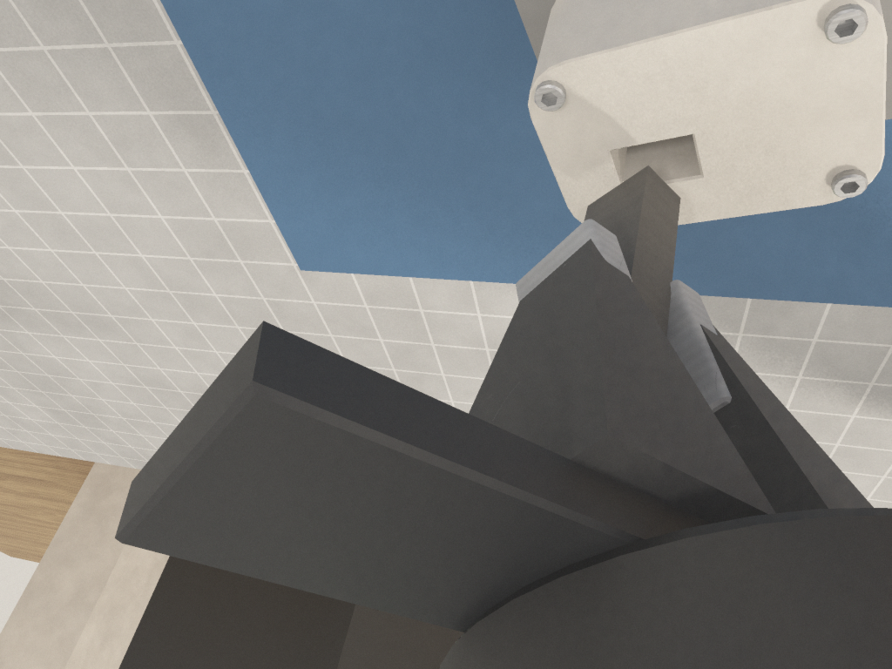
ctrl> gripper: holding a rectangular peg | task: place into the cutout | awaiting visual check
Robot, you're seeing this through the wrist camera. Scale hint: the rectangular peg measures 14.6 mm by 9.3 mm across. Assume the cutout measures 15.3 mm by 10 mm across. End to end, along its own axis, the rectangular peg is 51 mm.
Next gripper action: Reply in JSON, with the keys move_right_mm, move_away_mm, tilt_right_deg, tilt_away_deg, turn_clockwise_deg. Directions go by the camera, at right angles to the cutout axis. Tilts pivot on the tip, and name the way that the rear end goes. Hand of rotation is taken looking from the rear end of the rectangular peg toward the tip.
{"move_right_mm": 3.4, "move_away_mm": -2.4, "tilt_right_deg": 2, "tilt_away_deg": 6, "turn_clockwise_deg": 27}
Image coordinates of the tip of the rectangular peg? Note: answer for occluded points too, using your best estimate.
(632, 201)
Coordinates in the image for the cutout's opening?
(655, 164)
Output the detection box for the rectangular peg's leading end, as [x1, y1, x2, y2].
[587, 165, 680, 235]
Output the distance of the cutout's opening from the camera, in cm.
14.5 cm
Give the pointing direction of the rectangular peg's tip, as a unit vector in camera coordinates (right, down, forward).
[0.27, -0.73, 0.63]
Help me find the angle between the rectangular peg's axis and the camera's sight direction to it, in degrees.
37°
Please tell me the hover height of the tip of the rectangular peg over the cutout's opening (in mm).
8 mm
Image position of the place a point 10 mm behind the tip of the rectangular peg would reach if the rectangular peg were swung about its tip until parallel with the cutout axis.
(628, 240)
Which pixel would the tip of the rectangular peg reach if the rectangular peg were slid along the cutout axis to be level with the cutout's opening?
(636, 173)
